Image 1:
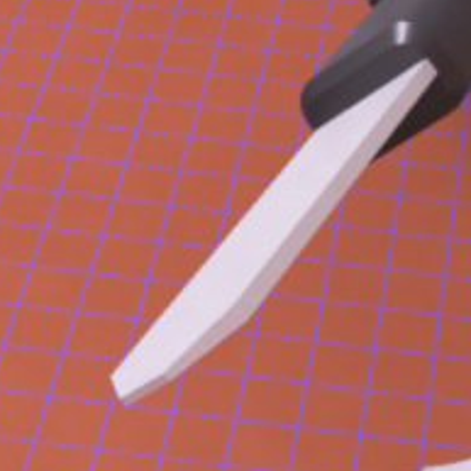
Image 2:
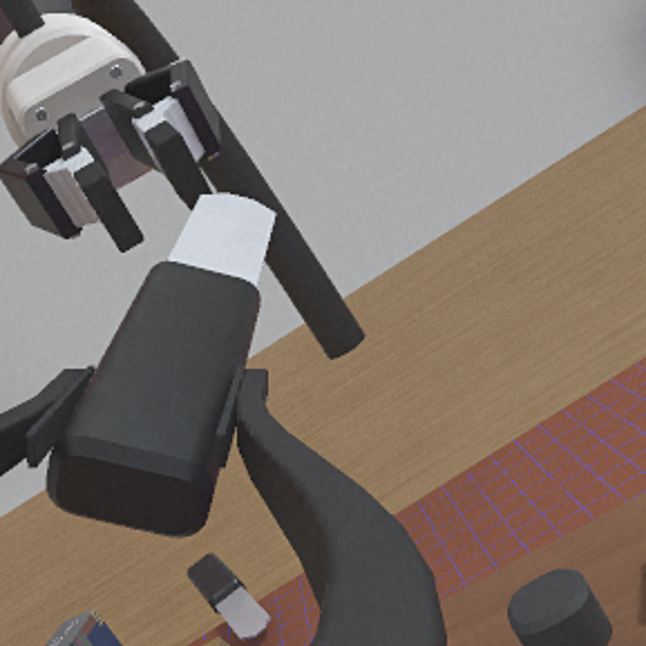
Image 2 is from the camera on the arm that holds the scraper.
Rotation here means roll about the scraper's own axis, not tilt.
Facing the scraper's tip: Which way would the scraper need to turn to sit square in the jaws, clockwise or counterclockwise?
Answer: Clockwise

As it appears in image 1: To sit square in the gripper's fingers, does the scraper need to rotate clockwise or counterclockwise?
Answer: Clockwise
